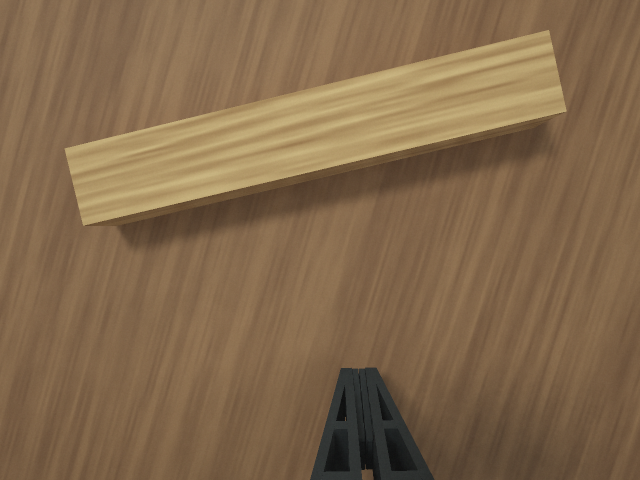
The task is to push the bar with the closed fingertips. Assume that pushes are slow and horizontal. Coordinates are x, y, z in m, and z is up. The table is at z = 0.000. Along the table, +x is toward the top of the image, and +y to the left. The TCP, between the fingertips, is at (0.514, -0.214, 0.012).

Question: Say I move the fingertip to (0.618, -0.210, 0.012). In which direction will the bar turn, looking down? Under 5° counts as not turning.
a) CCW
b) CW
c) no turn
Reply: a
